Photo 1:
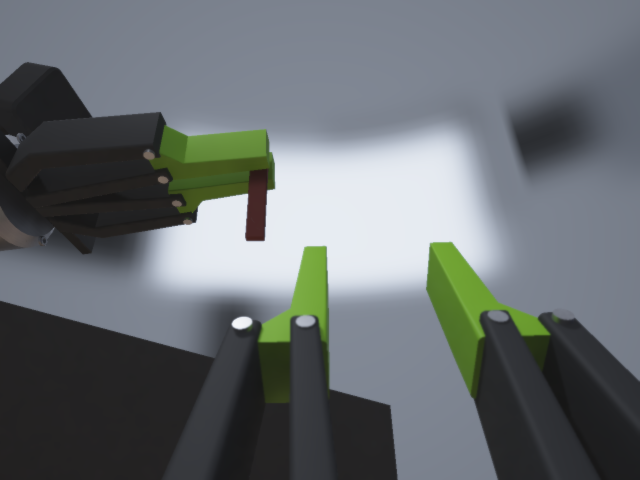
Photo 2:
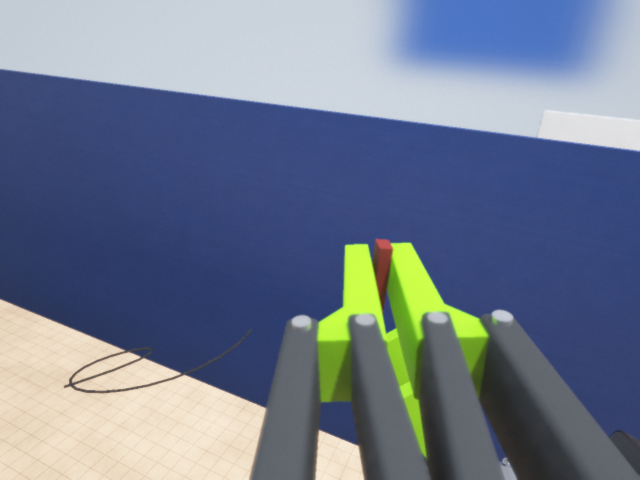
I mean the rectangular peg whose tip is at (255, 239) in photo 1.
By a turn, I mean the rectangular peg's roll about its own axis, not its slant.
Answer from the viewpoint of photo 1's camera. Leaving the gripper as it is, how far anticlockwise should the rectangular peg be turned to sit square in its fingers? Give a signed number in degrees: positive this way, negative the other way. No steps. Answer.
+5
